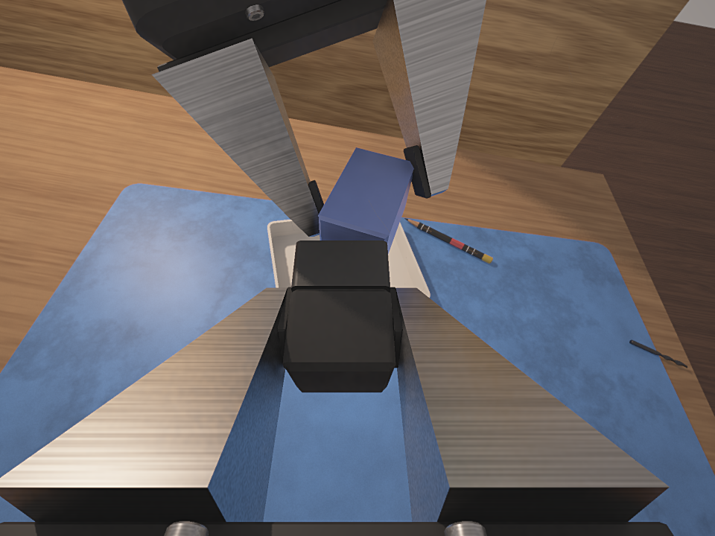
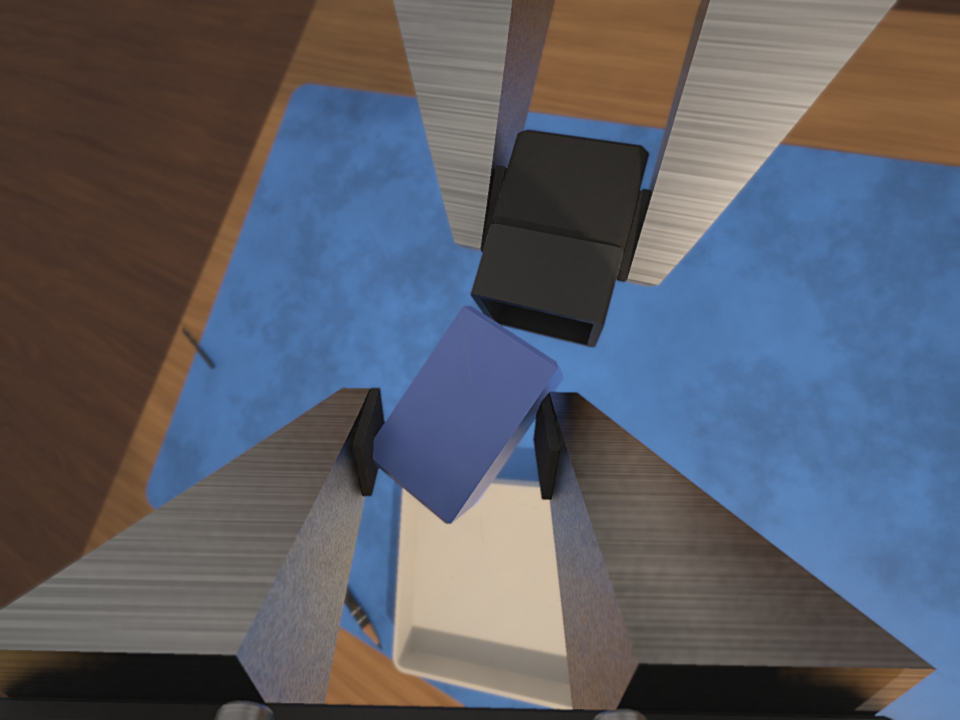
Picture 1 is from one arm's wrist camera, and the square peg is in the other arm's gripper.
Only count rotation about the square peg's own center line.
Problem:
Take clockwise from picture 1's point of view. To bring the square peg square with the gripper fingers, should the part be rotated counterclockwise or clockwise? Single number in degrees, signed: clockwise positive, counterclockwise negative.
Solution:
-17
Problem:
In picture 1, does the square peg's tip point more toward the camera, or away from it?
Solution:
toward
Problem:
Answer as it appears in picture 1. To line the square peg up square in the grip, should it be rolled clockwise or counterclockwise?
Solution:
counterclockwise
